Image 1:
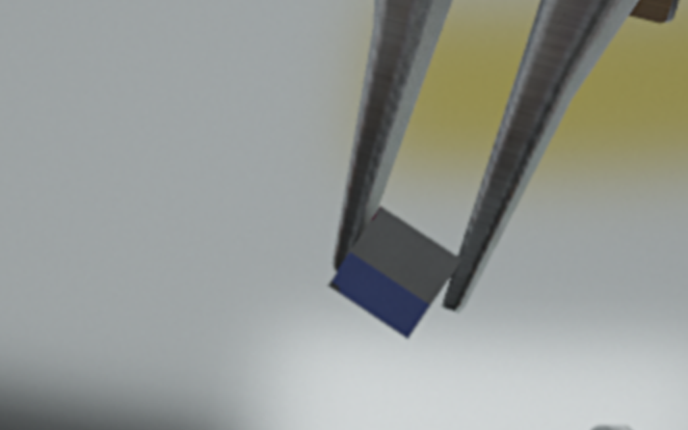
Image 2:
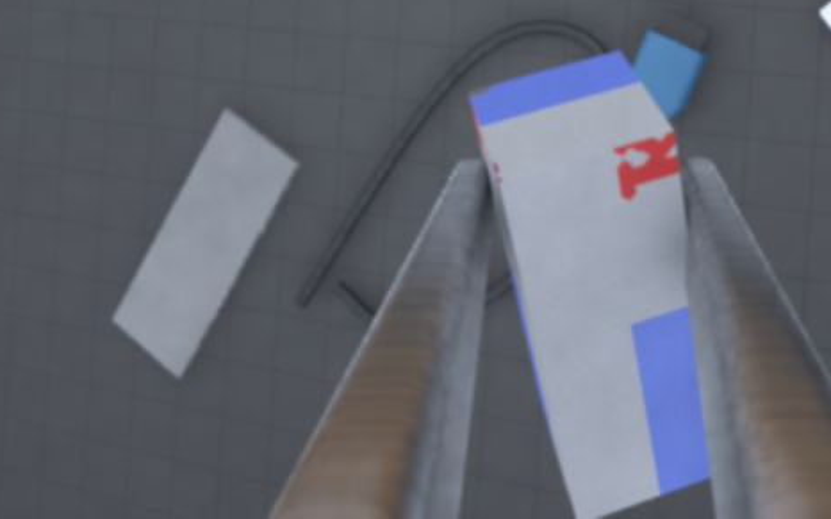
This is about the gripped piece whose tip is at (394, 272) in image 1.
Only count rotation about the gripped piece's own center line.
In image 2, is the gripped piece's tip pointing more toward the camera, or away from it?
away
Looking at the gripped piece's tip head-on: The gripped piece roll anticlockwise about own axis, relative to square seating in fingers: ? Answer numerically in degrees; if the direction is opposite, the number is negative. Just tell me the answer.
-15.5
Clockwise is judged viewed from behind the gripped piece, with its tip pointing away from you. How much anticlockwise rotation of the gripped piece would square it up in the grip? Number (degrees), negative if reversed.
-15.5
